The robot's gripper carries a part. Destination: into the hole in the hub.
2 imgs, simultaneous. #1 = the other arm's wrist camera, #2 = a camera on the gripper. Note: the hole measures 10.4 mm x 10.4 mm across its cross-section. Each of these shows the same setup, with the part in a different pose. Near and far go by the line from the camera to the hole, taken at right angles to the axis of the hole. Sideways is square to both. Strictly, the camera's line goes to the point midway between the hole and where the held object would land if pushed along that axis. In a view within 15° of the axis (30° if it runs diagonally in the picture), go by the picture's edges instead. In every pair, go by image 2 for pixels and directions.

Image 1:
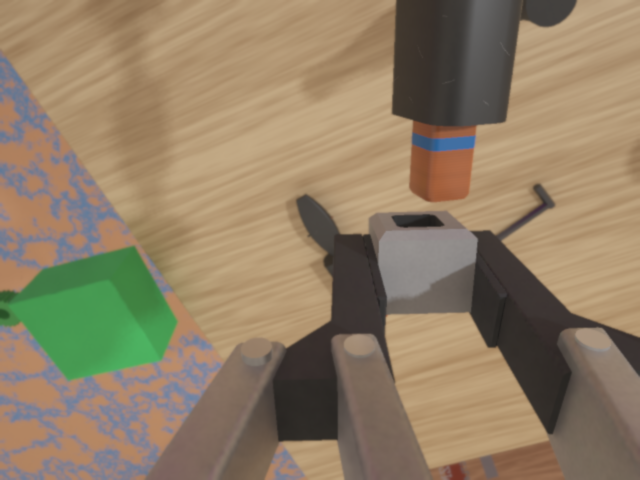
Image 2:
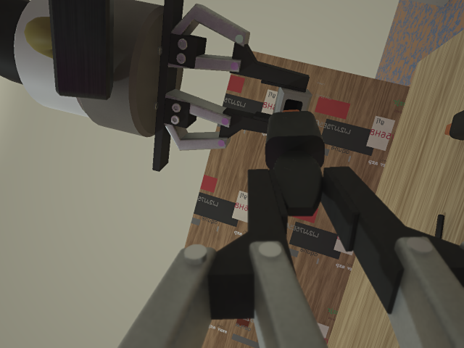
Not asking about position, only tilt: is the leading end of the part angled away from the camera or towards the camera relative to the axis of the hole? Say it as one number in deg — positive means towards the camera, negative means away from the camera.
-3

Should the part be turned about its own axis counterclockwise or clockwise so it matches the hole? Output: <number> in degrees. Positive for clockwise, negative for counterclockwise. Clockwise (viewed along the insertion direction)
15

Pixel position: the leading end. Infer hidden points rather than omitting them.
(290, 118)

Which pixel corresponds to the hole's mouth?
(292, 108)

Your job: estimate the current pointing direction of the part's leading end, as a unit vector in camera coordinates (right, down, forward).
[0.14, -0.42, 0.90]

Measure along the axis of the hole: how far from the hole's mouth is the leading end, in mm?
6.0 mm

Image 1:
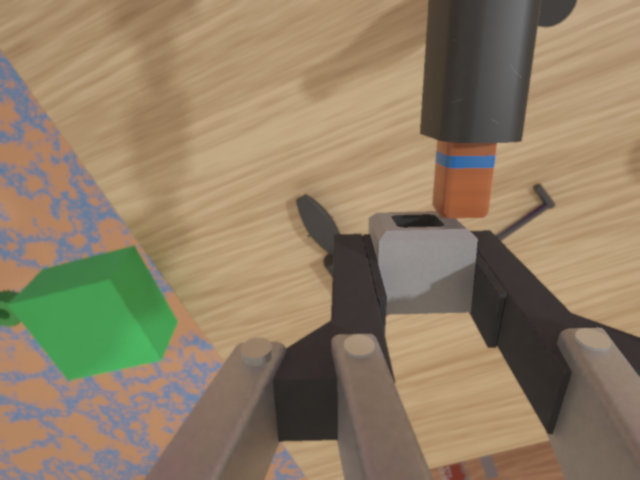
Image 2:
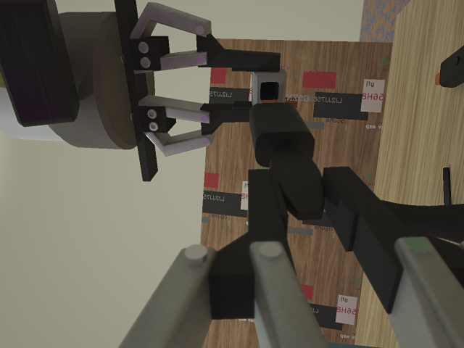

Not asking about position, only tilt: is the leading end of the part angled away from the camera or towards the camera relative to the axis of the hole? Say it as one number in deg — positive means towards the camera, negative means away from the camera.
1

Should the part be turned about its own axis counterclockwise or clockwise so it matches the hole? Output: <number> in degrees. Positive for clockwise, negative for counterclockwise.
1

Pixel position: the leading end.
(268, 108)

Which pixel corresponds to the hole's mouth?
(269, 91)

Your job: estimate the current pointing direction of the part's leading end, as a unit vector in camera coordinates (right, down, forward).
[-0.01, -0.48, 0.88]

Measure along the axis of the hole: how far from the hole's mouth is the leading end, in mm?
1.6 mm

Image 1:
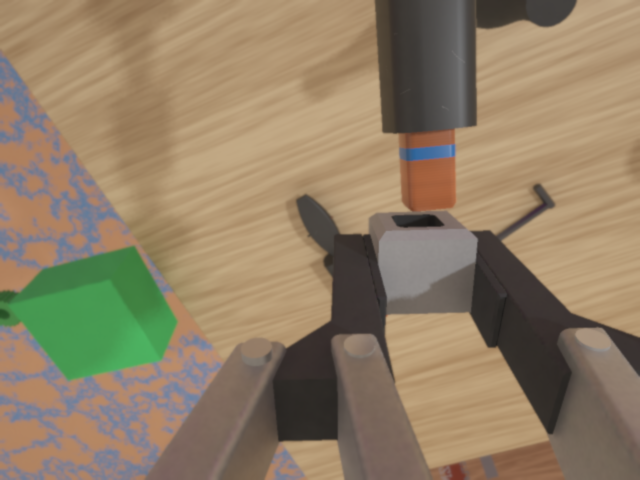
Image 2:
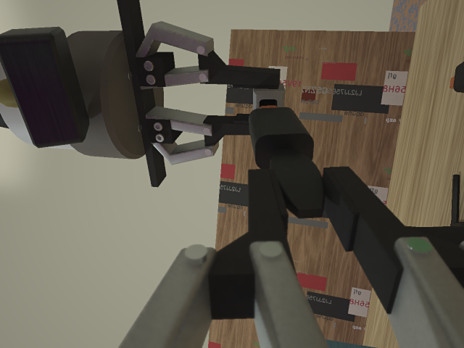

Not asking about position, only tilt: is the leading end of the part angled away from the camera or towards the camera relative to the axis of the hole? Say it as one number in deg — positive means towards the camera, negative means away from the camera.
-3

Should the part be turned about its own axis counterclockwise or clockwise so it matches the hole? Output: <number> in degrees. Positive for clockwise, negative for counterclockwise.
1

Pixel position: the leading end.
(268, 113)

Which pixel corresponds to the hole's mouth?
(268, 108)

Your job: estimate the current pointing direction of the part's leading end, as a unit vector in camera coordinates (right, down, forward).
[-0.01, -0.45, 0.90]

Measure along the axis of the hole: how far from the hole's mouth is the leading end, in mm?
3.3 mm

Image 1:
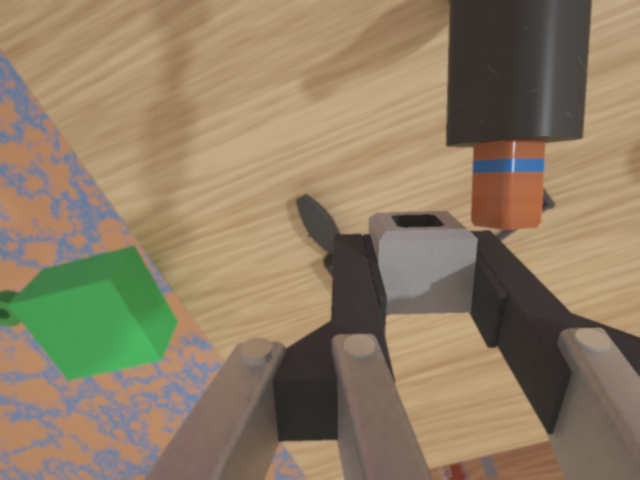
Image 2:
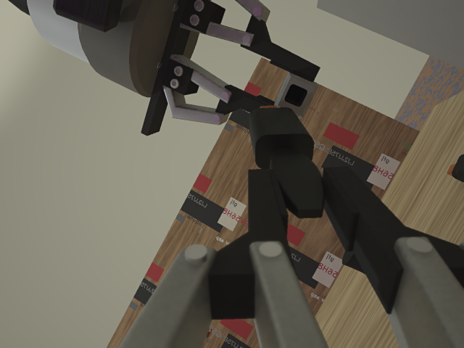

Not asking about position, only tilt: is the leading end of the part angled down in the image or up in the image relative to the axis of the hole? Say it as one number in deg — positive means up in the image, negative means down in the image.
5

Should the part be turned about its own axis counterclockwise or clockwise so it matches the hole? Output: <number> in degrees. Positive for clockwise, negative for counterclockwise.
23

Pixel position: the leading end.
(268, 113)

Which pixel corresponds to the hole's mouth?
(295, 95)

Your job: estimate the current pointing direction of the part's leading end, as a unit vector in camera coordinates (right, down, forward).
[-0.01, -0.45, 0.90]

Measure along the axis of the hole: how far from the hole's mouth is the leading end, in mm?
1.2 mm

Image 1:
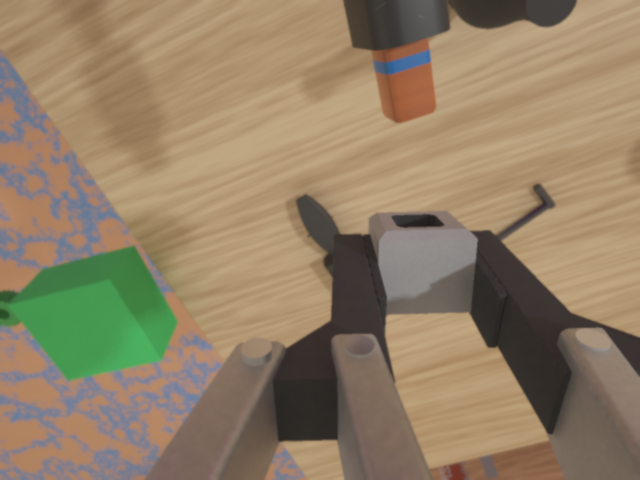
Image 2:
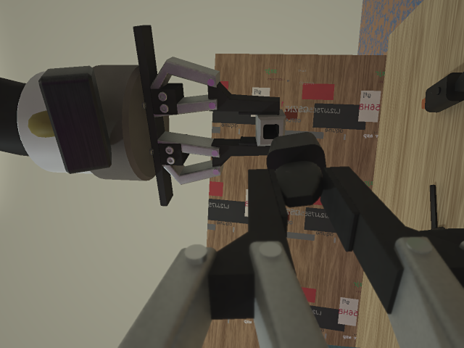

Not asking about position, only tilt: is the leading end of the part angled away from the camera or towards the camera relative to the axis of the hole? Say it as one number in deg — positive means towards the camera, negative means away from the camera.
-16

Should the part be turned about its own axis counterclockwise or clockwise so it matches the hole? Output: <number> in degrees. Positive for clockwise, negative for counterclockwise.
10

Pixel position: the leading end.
(293, 143)

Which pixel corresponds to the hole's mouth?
(271, 131)

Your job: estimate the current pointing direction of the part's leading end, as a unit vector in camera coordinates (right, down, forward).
[0.17, -0.25, 0.95]

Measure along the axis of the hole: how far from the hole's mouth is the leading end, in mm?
22.5 mm
